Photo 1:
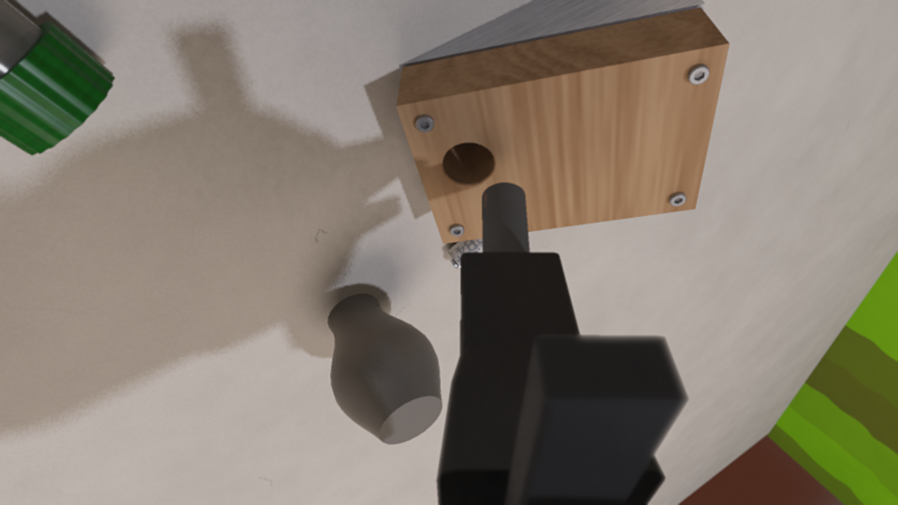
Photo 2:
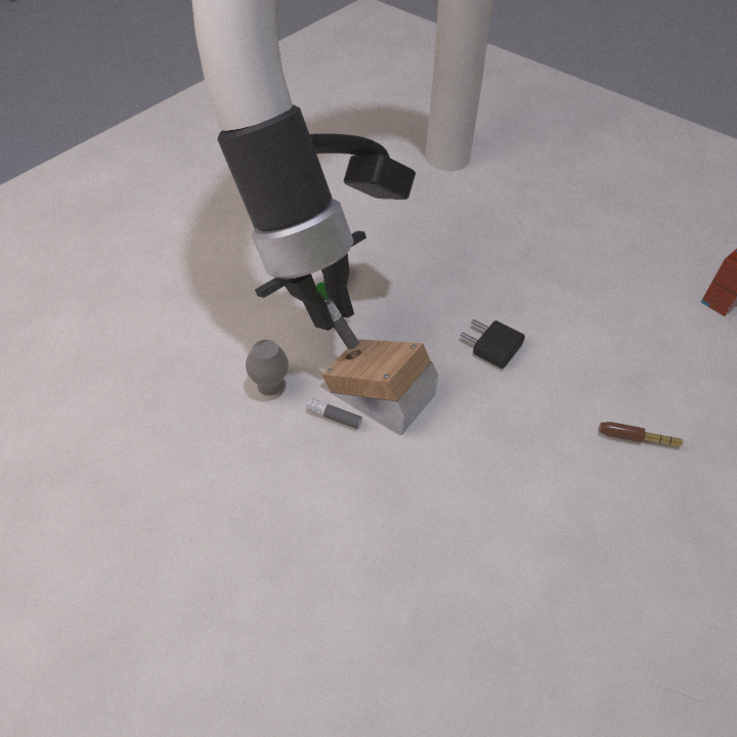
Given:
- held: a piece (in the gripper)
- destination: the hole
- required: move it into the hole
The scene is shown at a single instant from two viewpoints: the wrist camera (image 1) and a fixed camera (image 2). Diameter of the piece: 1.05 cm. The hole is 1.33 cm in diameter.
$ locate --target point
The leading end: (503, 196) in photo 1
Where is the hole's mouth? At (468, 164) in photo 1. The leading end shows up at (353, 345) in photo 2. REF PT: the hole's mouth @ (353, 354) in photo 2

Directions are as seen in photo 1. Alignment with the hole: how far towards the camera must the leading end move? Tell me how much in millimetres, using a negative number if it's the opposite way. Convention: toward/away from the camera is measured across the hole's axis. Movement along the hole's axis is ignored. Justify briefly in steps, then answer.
Photo 1: leading end at (503, 196), hole at (468, 164)
Photo 2: leading end at (353, 345), hole at (353, 354)
Let g be the gap along the axis, d the offset away from photo 1's camera, and s the offset to the right in photo 1
s ≈ 8.4 mm
In photo 1 it looks 7.6 mm out along the axis: 0.62 g + 0.79 d - 0.04 s = 7.6
In photo 2 it looks 6.5 mm out along the axis: 0.89 g - 0.23 d - 0.4 s = 6.5
Solving: g = 11.4 mm, d = 1.1 mm
Final answer: 1.1

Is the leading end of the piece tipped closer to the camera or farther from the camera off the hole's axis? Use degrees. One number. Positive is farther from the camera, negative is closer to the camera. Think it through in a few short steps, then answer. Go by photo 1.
If it were straight, the piece would be seen about 42° from end-on
It's seen about 48° from end-on
Its rear end leans 48 - 42 = 6° farther from the camera, so its leading end points closer to the camera
Final answer: -6

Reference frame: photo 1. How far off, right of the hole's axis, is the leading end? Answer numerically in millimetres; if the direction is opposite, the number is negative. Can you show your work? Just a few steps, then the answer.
Leading end at (503, 196), hole at (468, 164)
Gap along the axis ≈ 11.4 mm
Pushed straight in, it lands at (501, 166)
Its miss has a component of 32.6 px right
Scale that way ≈ 3.91 px/mm
Offset = 32.6 / 3.91 = 8.3 mm
Final answer: 8.3
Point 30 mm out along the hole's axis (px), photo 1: (469, 252)
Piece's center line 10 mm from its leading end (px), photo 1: (504, 228)
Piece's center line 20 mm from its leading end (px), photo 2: (341, 326)
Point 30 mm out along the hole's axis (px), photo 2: (338, 324)
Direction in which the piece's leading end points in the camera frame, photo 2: [0.47, 0.72, 0.51]
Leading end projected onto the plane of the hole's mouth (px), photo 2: (359, 356)
